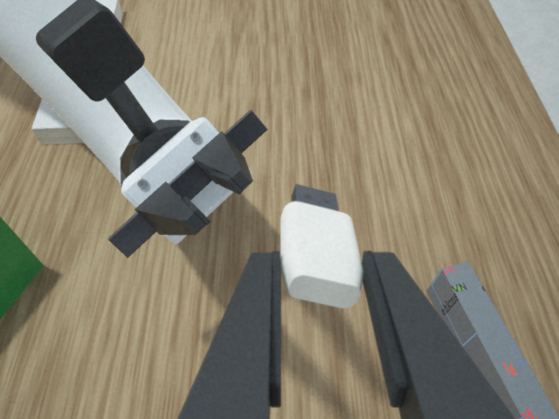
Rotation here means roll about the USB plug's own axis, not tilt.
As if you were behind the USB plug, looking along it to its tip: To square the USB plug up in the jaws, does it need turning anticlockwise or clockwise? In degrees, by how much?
16° anticlockwise

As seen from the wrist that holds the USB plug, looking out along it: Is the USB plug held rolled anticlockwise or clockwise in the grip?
clockwise

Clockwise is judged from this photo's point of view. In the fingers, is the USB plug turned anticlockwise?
no

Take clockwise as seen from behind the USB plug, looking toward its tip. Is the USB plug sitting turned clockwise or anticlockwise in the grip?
clockwise
